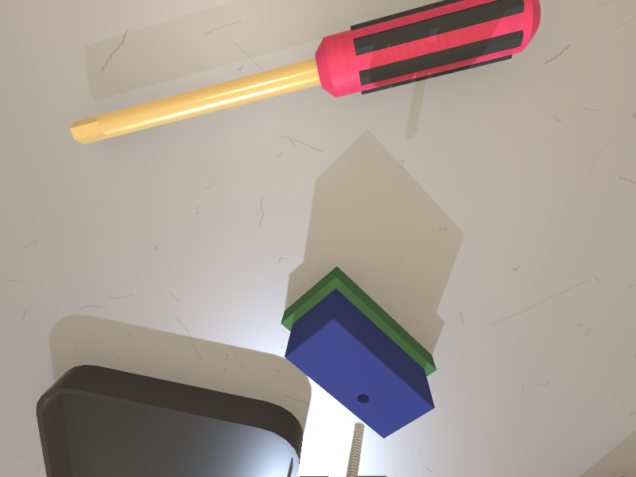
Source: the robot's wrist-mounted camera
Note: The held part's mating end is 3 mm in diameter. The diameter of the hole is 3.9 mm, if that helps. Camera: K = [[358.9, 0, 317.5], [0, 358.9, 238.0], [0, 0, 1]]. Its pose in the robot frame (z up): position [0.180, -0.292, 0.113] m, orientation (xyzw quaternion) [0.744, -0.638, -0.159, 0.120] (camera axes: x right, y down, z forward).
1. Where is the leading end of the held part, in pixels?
(359, 425)
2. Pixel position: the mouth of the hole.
(363, 398)
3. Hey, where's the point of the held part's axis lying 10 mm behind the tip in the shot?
(354, 460)
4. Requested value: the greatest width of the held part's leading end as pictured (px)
10 px
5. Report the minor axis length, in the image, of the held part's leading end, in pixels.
6 px
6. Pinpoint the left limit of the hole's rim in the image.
(357, 398)
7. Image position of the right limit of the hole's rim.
(369, 398)
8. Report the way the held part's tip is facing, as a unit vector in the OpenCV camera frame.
[0.24, -0.47, 0.85]
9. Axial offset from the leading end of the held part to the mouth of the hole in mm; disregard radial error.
12.5 mm
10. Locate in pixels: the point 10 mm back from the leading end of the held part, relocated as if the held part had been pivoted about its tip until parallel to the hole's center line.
(360, 458)
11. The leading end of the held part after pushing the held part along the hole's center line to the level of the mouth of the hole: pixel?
(358, 391)
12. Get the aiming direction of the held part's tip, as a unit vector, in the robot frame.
[0.13, -0.15, -0.98]
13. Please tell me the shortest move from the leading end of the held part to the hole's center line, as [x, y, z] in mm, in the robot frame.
[-2.7, -1.9, 0.0]
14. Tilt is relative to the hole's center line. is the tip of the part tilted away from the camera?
no
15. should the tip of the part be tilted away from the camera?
yes
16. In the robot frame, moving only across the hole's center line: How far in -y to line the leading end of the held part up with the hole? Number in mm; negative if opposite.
+1.9
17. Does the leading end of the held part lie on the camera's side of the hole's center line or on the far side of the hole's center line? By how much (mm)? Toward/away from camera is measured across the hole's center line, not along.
Camera's side, 3.1 mm
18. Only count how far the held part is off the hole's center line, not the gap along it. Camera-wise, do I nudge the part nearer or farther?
farther
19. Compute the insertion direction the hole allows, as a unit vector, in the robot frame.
[0.00, 0.00, -1.00]
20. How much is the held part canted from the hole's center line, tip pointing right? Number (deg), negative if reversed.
+9.8
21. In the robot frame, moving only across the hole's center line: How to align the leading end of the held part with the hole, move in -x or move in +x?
-x
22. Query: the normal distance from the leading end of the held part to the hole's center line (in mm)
3.3 mm
